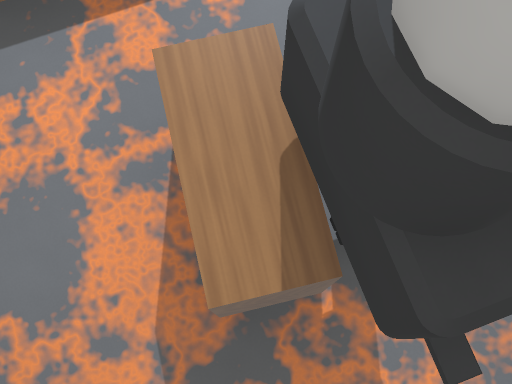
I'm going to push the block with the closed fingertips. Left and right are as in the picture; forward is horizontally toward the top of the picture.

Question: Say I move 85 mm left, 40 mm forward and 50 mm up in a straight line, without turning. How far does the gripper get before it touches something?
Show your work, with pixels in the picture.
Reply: Path of the gripper's tip: [349, 226] to [119, 84]
Height above the table: 9 mm to 58 mm
After 13 mm, a finger hits the block at [297, 148].
Answer: About 13 mm
